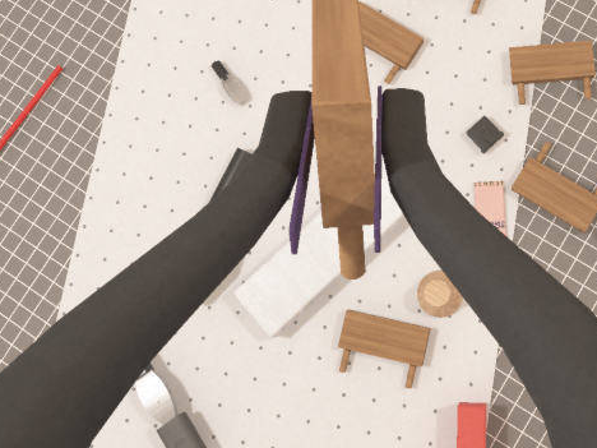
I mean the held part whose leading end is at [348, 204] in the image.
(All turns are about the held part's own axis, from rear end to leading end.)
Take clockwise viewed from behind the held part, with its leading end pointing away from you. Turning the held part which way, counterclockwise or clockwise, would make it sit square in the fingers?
Clockwise
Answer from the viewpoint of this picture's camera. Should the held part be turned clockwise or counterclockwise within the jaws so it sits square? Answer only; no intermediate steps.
Clockwise
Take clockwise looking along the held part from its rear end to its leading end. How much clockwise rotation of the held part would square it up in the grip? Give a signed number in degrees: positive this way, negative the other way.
5
